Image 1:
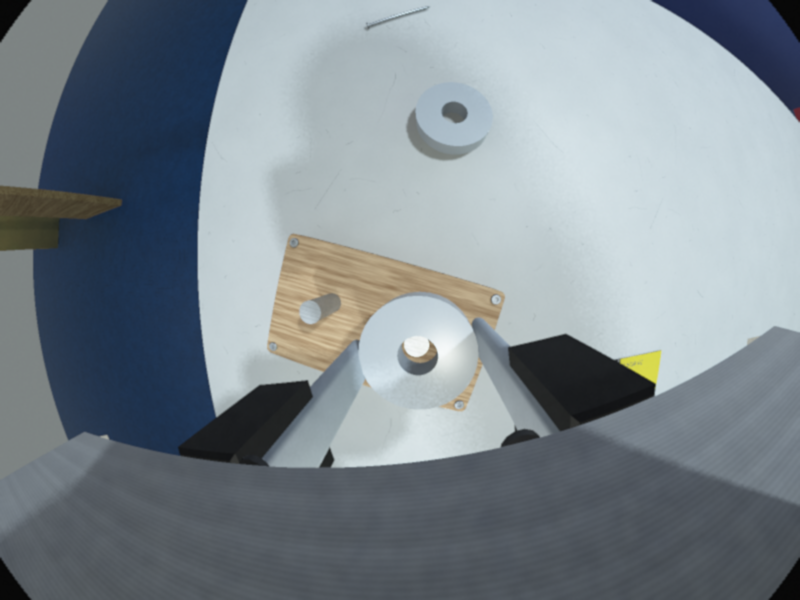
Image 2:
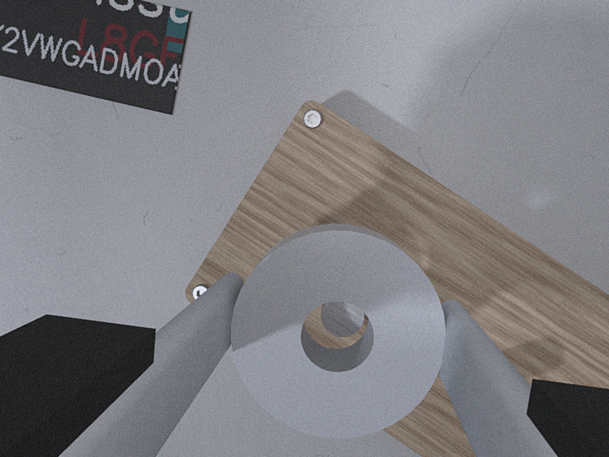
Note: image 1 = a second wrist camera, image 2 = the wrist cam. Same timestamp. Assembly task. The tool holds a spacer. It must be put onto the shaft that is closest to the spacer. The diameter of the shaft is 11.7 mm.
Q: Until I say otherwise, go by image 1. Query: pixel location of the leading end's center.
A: (420, 345)
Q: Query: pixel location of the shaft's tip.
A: (416, 344)
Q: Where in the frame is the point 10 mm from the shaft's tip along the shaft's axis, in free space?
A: (415, 350)
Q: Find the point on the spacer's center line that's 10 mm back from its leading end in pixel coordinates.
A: (418, 351)
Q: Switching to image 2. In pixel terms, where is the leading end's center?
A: (336, 317)
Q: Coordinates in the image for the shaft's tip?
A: (342, 316)
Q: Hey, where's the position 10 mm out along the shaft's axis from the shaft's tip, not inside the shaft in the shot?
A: (342, 327)
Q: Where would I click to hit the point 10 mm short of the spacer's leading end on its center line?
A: (336, 329)
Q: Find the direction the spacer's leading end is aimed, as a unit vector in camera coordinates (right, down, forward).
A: [0.04, -0.12, 0.99]
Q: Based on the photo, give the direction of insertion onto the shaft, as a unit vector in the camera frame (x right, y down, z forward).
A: [0.09, -0.12, 0.99]
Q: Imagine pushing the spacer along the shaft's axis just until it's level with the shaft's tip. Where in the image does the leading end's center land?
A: (336, 315)
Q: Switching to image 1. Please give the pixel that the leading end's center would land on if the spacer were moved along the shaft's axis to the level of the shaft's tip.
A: (420, 344)
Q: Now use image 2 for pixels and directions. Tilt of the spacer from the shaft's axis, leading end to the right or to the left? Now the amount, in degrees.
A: 2° left
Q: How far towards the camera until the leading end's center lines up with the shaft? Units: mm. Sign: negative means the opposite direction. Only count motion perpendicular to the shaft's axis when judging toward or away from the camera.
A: -0.1
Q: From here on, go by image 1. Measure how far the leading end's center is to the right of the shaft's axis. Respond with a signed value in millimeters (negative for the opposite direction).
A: 1.6
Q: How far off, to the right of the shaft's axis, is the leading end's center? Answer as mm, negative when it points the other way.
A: 1.6
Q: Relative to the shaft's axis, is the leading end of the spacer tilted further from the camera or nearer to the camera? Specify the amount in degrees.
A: 1° nearer
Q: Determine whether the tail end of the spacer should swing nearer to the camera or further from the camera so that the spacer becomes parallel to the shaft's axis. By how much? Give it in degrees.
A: 1° nearer
